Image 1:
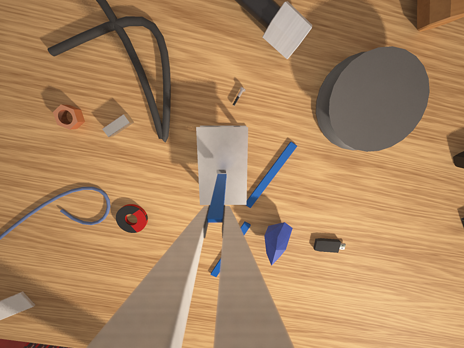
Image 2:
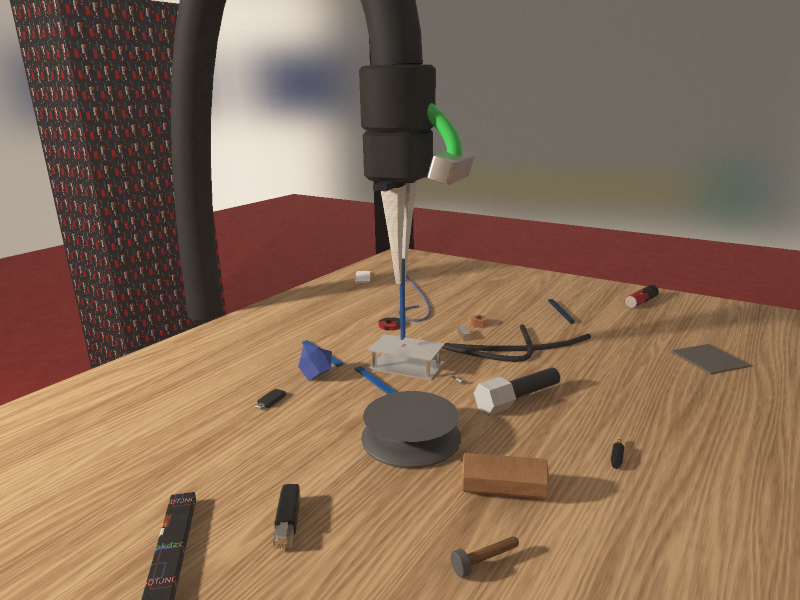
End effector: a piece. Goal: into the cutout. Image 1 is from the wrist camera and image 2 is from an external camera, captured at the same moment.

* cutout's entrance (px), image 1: (221, 171)
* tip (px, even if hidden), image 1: (222, 175)
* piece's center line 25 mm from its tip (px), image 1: (220, 184)
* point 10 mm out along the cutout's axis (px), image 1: (220, 174)
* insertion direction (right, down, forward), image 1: [-0.01, -0.28, 0.96]
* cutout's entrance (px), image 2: (404, 345)
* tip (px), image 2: (403, 338)
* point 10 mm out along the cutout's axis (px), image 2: (403, 337)
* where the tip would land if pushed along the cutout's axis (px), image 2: (403, 345)
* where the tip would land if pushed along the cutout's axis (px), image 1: (222, 172)
